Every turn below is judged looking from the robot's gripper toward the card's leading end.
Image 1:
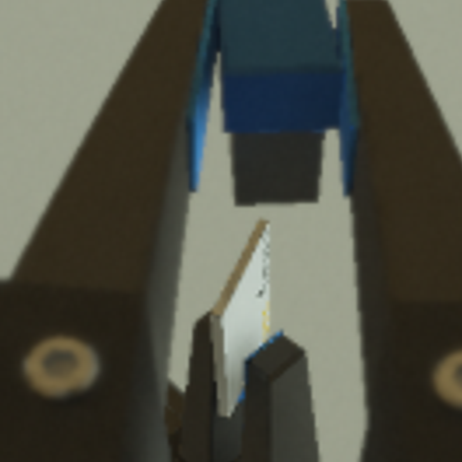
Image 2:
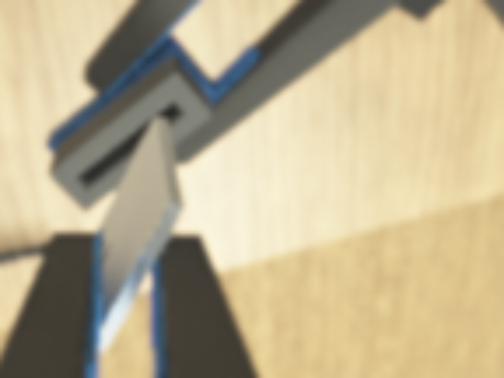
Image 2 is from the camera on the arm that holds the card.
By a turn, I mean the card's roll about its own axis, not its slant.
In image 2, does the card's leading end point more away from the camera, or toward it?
Away
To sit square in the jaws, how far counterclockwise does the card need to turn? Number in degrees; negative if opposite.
24.5
